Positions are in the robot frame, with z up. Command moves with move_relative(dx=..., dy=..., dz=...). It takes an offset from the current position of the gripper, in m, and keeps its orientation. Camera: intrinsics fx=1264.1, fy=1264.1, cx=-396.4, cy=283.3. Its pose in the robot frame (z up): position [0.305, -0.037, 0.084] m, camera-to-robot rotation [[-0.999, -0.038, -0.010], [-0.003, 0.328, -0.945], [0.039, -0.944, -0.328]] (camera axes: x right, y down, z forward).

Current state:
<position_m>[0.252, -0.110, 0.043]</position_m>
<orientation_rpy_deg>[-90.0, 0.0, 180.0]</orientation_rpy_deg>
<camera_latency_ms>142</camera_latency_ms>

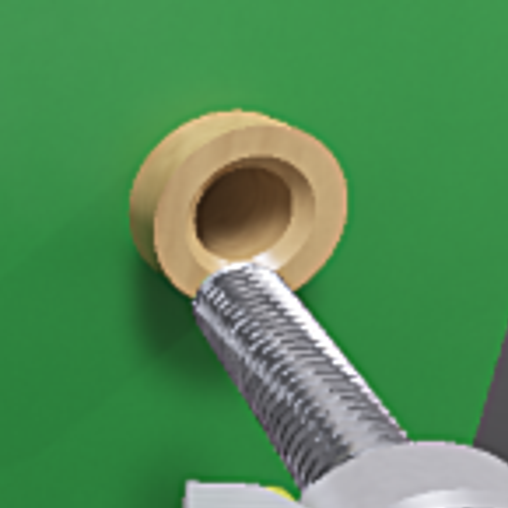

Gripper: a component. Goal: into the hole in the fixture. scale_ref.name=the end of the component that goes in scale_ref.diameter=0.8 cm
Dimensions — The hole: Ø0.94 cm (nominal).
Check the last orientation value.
[-90.0, 0.0, 180.0]
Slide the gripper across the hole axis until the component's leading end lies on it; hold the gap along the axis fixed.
move_relative(dx=-0.004, dy=0.000, dz=0.005)
